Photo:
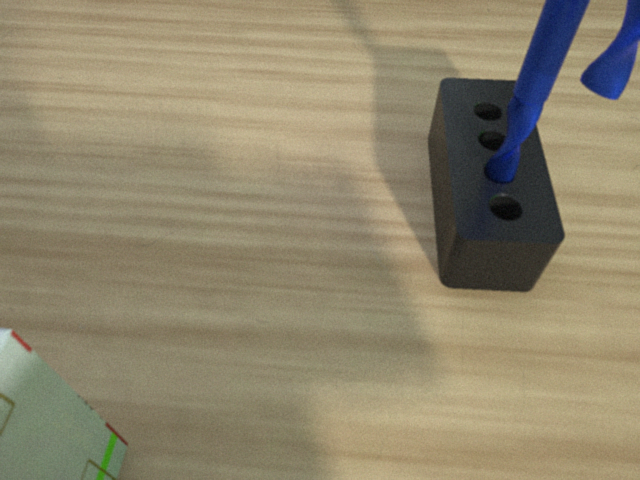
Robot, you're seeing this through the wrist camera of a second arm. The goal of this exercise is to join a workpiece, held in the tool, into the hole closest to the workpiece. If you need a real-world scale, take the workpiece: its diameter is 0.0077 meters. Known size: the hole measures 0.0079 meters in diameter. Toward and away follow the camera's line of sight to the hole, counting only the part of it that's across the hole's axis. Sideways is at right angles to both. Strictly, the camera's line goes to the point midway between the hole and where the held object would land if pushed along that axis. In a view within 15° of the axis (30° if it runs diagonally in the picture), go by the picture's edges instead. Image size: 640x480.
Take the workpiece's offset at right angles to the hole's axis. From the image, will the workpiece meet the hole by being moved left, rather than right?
Yes

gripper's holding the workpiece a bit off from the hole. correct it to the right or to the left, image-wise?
to the left

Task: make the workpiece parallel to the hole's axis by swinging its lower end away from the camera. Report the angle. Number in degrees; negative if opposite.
-2

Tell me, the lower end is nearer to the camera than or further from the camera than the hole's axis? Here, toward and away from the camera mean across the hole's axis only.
Nearer

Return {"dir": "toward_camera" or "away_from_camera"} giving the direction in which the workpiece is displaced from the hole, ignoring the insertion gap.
{"dir": "toward_camera"}

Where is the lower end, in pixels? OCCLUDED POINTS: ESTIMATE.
[599, 88]

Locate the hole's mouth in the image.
[506, 207]

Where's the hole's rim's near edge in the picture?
[500, 218]

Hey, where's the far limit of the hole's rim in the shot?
[511, 196]

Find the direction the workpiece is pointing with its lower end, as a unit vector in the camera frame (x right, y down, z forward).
[-0.01, 0.55, 0.84]

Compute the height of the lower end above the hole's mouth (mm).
39 mm

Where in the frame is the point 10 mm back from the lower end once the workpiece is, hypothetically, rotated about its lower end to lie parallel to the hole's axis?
[624, 39]

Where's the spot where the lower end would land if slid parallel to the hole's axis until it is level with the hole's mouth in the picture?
[529, 222]

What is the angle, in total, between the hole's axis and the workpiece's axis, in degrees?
3°
